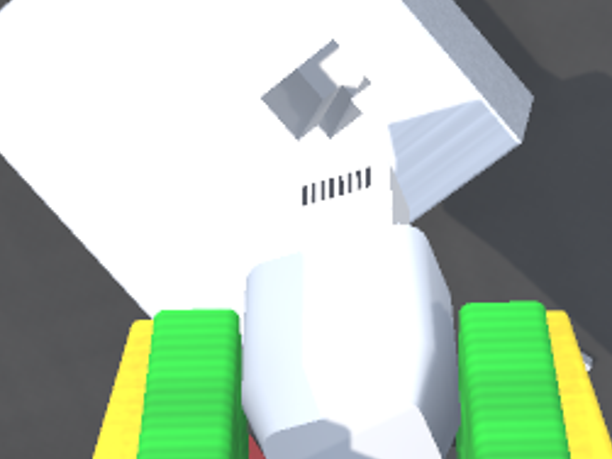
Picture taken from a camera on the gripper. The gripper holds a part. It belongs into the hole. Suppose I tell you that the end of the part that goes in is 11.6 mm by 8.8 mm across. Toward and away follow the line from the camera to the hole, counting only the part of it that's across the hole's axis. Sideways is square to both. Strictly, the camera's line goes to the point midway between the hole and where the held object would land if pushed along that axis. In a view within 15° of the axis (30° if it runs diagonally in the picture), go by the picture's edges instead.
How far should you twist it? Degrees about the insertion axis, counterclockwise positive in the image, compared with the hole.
+23

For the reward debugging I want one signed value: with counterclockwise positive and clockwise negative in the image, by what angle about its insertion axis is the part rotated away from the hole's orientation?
-23°

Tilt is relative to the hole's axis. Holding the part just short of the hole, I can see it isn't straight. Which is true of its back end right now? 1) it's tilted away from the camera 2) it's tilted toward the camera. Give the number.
1

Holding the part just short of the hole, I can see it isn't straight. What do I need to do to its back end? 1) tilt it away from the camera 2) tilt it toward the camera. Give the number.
2

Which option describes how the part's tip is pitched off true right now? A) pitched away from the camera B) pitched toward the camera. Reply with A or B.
B

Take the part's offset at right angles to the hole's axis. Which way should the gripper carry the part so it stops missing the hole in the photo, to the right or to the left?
It should carry it to the left.

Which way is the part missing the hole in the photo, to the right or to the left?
It's missing it to the right.

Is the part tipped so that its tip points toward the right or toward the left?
Its tip points toward the left.

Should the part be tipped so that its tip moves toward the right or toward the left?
Its tip should move toward the right.

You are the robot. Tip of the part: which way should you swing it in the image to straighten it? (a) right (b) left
a
